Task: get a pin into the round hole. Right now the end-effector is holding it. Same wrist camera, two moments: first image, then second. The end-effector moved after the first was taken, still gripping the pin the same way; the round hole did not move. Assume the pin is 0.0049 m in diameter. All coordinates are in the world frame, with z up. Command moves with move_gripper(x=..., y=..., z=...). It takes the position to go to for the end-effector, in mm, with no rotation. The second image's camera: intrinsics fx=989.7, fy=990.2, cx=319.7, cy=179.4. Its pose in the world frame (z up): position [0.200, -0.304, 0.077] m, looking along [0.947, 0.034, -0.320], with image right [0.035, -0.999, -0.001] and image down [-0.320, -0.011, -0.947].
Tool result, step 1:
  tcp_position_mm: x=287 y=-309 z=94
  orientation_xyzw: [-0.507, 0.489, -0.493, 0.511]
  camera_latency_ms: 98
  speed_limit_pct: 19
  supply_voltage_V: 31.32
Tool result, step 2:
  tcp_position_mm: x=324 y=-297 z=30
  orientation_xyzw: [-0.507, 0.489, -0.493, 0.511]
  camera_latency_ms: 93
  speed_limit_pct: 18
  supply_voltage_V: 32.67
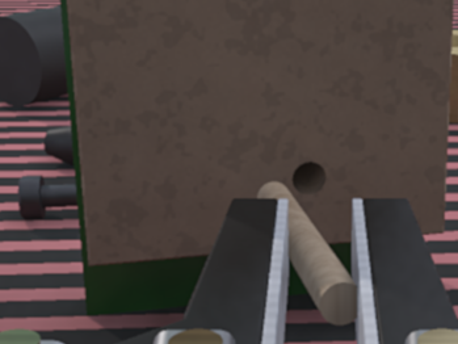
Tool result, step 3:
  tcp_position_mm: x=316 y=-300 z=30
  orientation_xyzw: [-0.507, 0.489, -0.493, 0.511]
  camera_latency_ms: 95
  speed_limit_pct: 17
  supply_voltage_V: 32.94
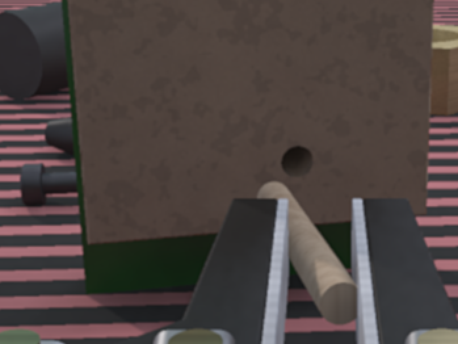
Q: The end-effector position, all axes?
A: x=316 y=-300 z=30
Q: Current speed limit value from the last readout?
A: 17%
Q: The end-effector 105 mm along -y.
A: move_gripper(x=316, y=-405, z=30)
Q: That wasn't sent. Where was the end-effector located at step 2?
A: x=324 y=-297 z=30
